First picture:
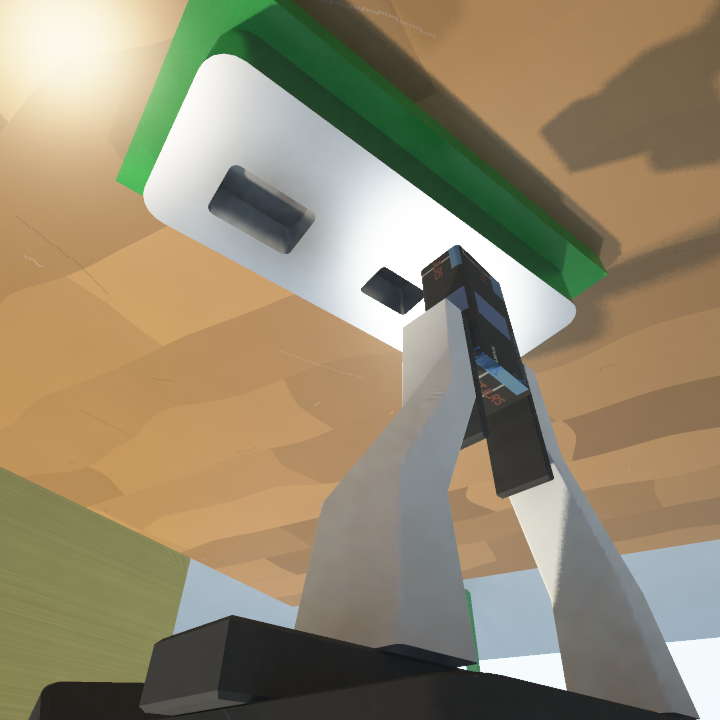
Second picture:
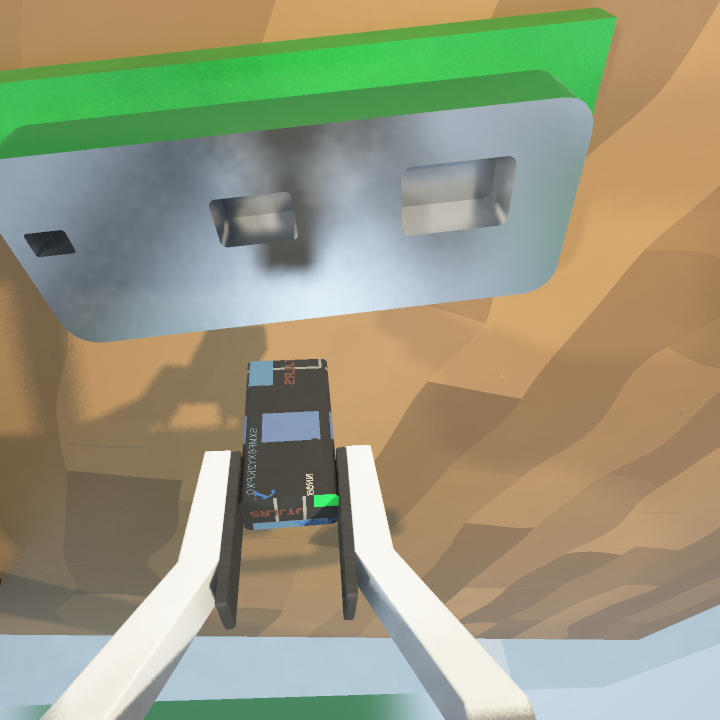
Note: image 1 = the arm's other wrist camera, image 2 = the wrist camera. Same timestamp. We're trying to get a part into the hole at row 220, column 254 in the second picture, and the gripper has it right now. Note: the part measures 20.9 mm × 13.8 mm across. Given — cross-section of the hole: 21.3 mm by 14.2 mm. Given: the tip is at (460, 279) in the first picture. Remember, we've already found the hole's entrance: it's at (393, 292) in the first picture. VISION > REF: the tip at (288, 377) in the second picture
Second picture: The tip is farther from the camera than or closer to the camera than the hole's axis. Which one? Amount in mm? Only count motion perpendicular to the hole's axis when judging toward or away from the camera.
31.0 mm farther
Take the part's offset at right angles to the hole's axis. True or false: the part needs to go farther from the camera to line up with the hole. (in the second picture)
False
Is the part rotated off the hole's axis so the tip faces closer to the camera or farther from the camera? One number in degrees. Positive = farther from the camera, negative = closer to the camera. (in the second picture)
-1
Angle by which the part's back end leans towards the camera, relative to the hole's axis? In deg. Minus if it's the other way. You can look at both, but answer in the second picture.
-1
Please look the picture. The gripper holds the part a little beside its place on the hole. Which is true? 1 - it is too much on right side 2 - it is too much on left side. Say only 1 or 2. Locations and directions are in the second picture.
1
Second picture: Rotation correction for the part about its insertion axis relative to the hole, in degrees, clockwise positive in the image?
-7
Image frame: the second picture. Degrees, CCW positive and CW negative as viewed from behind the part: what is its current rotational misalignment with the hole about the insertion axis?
-7°
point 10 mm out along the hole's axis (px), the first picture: (394, 310)
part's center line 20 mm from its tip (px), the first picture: (470, 327)
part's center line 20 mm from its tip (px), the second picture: (289, 438)
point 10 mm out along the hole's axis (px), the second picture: (253, 241)
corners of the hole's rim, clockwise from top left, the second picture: (207, 200), (290, 191), (299, 239), (222, 248)
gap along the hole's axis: 27.3 mm
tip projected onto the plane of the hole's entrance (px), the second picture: (288, 312)
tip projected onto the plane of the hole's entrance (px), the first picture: (450, 225)
